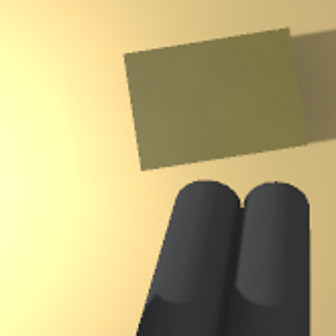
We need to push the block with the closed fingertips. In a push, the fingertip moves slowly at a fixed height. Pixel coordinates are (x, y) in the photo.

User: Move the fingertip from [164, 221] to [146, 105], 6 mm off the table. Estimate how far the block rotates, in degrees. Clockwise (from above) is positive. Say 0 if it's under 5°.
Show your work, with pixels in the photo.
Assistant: In the photo, it goes mostly up.
The center of mass is at [219, 100].
The push's line passes left of the center of mass.
Pushing up, left of the center of mass, turns it clockwise.
Answer: 38
